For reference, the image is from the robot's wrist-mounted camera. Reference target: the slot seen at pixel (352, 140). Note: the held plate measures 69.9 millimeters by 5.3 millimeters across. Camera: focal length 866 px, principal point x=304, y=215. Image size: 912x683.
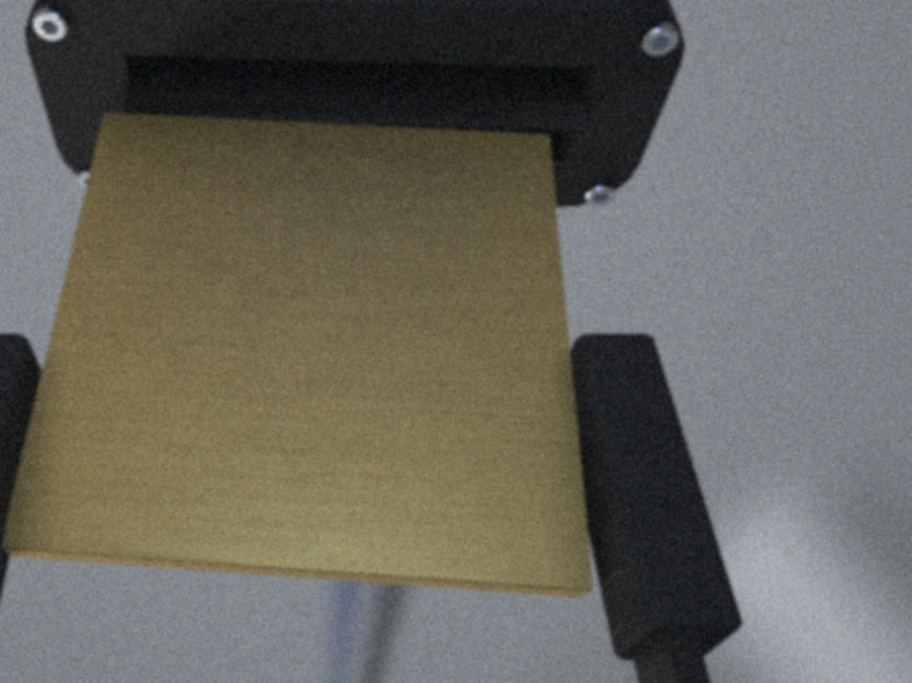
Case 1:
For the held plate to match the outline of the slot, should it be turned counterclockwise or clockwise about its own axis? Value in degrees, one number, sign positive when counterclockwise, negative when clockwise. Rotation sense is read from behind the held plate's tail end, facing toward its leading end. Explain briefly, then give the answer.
Across its leading end, its midline runs from x=107, y=122 to x=545, y=143
Matched to the slot, that would run from x=107, y=122 to x=545, y=143
So it's rolled about 0°
=> 0

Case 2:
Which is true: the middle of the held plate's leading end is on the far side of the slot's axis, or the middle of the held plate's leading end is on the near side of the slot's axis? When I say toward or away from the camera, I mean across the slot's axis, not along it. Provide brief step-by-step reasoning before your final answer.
Leading end at x=323, y=132, slot at x=352, y=140
Gap along the axis ≈ 3.6 mm
Pushed straight in, it lands at x=324, y=117
Its miss has a component of 21.7 px to the near side
Scale that way ≈ 4.46 px/mm
Offset = 21.7 / 4.46 = 4.9 mm
=> Near side

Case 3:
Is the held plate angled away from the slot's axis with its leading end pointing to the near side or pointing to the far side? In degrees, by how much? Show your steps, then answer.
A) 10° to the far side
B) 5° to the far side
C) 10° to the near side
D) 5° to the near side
If it were straight, the held plate would be seen about 43° from end-on
It's seen about 53° from end-on
Its tail end leans 53 - 43 = 10° to the far side, so its leading end points to the near side
=> C

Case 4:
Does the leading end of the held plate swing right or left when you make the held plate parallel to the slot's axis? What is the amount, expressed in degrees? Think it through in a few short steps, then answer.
Leading end at x=323, y=132
50 mm back along its center line: x=301, y=442
If it were straight, that would be at x=313, y=416
The difference has a component of 12.2 px left
At about 7.96 px/mm, that's 12.2 / 7.96 = 1.5 mm
Its tail end leans asin(1.5 / 50) = 2° that way, so its leading end points right
=> 2° left

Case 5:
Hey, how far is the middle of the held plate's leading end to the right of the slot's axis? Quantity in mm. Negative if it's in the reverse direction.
-4.7

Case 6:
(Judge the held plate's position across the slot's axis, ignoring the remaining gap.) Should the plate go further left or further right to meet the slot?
right

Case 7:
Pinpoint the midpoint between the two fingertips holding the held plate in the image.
x=301, y=360

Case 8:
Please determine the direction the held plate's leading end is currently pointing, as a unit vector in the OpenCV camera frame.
[0.07, -0.85, 0.52]

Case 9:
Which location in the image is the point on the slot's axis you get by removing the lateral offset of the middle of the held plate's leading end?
x=352, y=155
